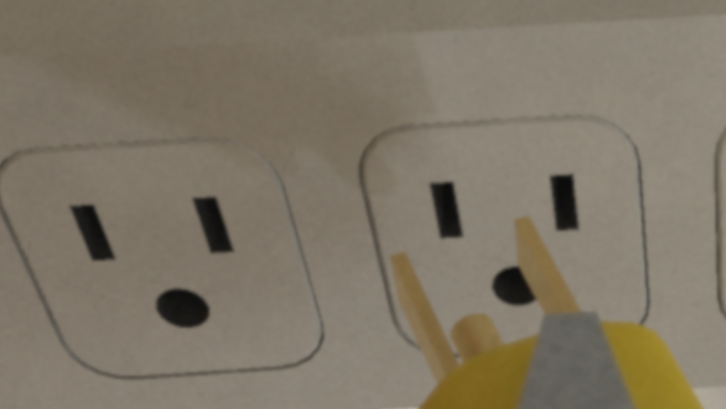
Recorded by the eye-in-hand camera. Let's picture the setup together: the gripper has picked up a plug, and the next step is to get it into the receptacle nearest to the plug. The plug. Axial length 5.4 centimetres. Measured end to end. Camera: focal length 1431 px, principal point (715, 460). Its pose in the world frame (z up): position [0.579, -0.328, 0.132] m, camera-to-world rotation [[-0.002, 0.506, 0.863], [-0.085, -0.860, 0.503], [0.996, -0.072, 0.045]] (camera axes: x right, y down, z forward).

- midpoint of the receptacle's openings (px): (511, 244)
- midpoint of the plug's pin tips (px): (465, 289)
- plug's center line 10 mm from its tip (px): (500, 359)
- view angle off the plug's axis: 50°
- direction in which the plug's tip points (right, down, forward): [-0.43, -0.76, 0.49]
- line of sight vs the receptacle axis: 37°
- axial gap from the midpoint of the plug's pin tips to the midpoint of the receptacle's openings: 12.4 mm
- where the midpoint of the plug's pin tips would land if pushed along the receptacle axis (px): (470, 216)
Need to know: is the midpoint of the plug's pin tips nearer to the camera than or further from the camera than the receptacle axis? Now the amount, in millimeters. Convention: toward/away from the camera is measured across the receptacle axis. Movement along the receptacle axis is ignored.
nearer, 3.5 mm
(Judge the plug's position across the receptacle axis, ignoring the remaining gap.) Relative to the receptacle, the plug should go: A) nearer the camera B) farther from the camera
B
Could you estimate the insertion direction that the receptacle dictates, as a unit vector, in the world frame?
[0.23, 0.97, 0.00]
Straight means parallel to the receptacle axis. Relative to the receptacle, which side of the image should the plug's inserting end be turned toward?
Right
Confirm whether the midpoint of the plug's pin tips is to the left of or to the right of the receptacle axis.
left
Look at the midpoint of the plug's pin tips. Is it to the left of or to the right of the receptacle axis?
left
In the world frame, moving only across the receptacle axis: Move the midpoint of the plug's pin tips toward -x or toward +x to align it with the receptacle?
+x
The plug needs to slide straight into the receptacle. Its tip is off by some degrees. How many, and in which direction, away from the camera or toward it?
7 degrees, toward the camera.
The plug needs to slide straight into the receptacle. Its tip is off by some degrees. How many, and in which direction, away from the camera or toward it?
7 degrees, toward the camera.
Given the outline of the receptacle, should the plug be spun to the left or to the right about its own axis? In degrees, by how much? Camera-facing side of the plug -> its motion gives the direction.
left, 2°
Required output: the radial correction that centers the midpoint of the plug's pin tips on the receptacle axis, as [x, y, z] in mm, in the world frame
[4.0, -1.0, 4.0]
